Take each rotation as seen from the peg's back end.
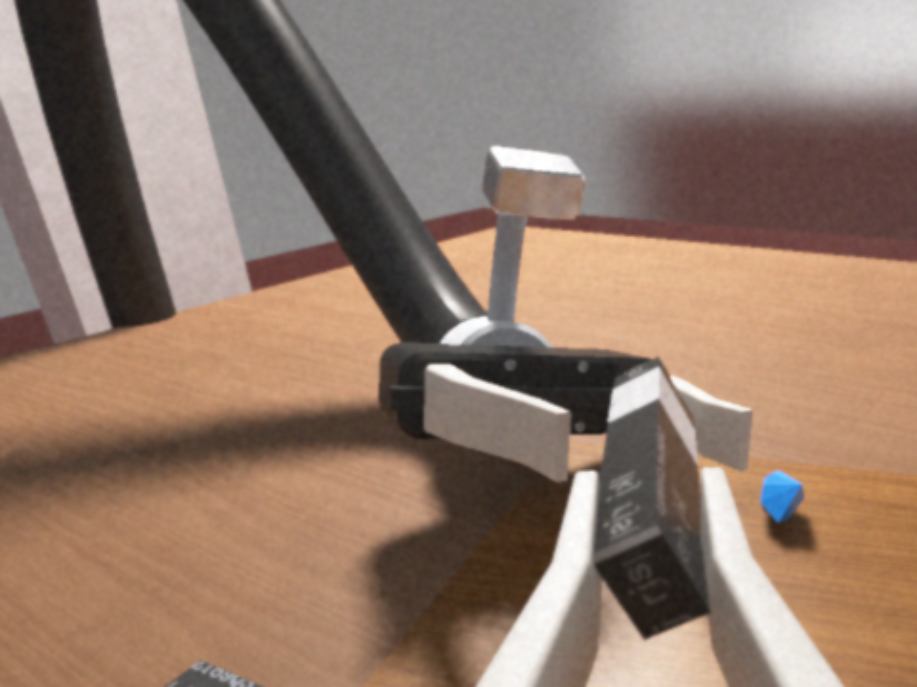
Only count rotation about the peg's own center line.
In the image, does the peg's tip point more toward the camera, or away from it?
Away

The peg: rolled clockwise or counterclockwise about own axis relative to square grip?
Counterclockwise
